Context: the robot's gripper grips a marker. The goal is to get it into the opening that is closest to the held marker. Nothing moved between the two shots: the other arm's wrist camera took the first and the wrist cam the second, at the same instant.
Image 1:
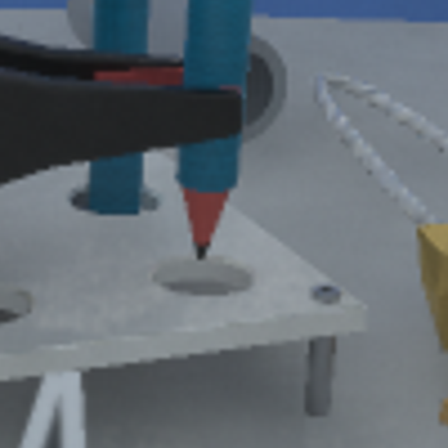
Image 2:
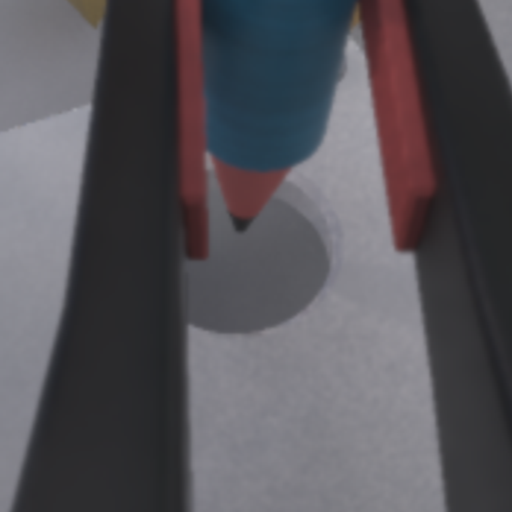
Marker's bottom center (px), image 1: (200, 259)
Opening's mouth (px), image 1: (203, 274)
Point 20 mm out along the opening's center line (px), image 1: (208, 176)
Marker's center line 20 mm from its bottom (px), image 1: (207, 164)
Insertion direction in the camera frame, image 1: [-0.01, 0.93, 0.37]
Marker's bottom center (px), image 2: (240, 227)
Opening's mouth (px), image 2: (233, 240)
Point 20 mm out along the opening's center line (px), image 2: (232, 113)
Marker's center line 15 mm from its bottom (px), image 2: (255, 129)
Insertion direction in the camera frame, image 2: [0.04, 0.63, 0.78]
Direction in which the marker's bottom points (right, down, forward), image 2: [-0.05, 0.64, 0.77]
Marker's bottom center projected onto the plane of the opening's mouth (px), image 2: (240, 246)
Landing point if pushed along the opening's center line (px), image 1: (199, 275)

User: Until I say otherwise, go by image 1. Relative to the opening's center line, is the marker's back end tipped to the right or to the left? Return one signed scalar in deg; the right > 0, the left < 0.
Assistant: 1

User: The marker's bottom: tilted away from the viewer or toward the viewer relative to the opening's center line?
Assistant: Away

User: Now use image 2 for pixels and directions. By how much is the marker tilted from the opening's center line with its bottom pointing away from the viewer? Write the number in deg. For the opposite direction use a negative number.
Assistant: -1
